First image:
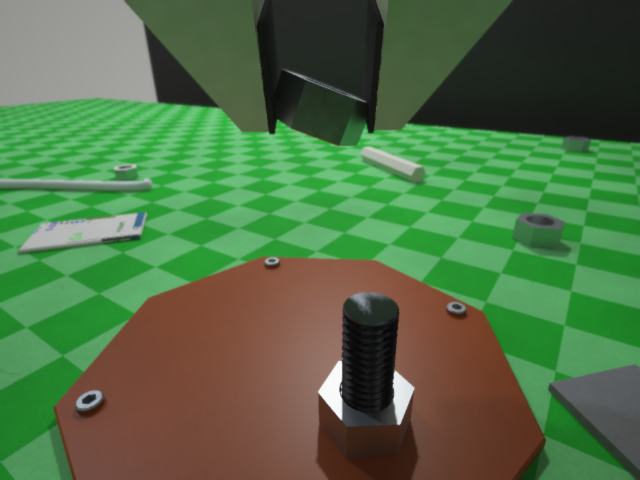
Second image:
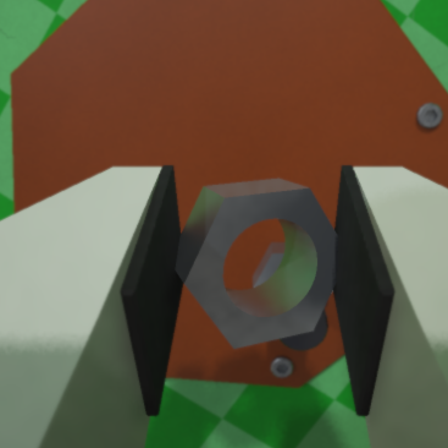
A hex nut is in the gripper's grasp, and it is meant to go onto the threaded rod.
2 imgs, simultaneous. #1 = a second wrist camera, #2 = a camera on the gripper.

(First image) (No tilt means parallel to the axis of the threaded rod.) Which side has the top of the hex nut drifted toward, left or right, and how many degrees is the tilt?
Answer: Right, 21°
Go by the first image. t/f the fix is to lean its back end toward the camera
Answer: true
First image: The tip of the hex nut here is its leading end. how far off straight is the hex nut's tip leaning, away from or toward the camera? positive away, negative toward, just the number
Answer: -3°
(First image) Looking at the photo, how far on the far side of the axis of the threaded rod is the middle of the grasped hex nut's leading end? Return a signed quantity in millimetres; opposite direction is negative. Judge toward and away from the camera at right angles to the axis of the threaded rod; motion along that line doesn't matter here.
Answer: 22.8
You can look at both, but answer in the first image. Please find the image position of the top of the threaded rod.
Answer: [370, 306]
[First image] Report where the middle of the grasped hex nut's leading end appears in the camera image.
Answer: [313, 130]
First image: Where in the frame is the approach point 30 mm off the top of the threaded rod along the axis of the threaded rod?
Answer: [380, 126]
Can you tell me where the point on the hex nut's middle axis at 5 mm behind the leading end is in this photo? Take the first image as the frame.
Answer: [322, 105]
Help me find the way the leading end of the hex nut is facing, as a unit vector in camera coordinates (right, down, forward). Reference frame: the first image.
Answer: [-0.34, 0.86, 0.37]
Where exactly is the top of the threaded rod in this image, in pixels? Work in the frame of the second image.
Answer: [302, 327]
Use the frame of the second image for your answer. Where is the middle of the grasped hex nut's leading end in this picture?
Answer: [244, 247]
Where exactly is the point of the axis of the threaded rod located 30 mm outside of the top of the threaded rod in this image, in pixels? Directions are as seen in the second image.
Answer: [324, 442]
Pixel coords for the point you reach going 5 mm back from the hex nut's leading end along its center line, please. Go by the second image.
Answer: [259, 259]
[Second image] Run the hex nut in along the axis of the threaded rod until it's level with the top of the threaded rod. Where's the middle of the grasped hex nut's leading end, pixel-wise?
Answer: [248, 202]
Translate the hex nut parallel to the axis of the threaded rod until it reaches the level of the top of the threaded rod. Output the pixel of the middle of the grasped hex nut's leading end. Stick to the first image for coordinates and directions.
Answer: [315, 247]
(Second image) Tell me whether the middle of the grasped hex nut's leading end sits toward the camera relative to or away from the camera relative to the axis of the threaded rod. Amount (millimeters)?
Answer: toward, 24.2 mm
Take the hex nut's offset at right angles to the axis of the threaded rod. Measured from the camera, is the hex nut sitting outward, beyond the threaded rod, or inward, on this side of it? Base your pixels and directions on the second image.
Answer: Inward
